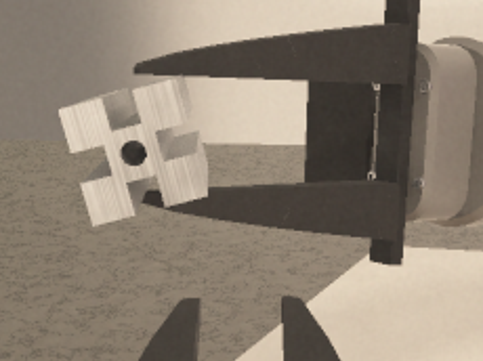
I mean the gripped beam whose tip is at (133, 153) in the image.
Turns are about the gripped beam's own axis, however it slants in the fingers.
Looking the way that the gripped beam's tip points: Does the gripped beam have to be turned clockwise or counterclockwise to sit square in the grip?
Counterclockwise
